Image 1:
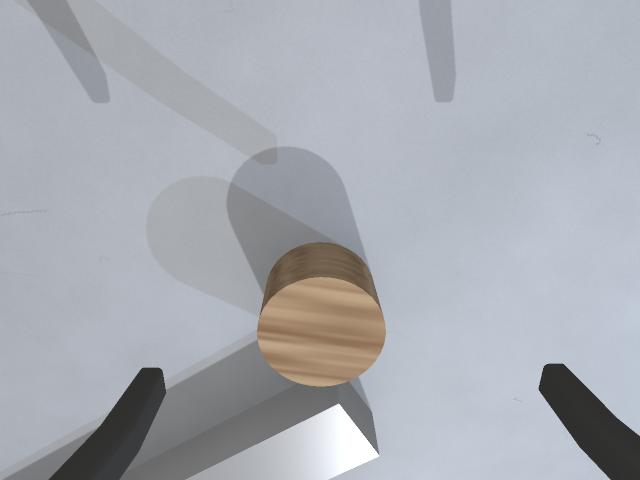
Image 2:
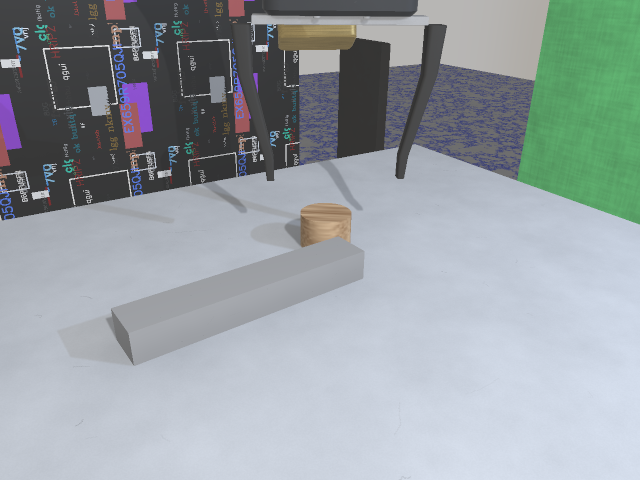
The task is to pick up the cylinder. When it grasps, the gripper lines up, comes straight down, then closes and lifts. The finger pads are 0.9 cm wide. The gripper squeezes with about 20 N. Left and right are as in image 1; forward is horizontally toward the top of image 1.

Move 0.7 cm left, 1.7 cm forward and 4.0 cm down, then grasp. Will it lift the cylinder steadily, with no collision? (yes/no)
no
